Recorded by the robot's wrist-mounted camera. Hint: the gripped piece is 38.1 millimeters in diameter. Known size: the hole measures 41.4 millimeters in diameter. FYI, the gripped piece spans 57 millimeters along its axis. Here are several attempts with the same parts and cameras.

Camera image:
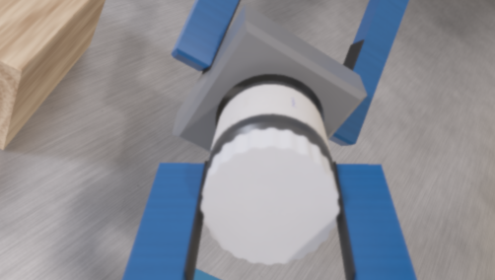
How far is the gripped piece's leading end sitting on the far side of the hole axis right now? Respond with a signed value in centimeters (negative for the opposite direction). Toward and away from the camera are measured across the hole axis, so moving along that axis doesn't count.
-0.09
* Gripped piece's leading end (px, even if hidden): (270, 129)
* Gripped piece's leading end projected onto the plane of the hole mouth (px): (270, 121)
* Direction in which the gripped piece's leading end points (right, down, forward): [0.00, -0.43, 0.90]

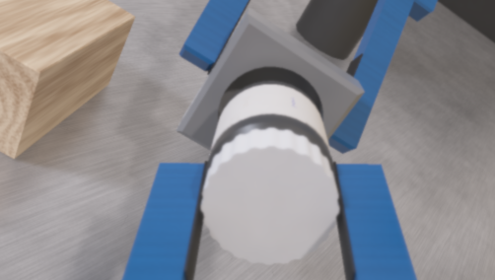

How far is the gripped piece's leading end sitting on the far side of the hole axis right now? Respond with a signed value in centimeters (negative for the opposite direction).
0.00
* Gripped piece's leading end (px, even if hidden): (270, 129)
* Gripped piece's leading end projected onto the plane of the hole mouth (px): (270, 118)
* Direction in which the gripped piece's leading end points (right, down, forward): [0.00, -0.43, 0.90]
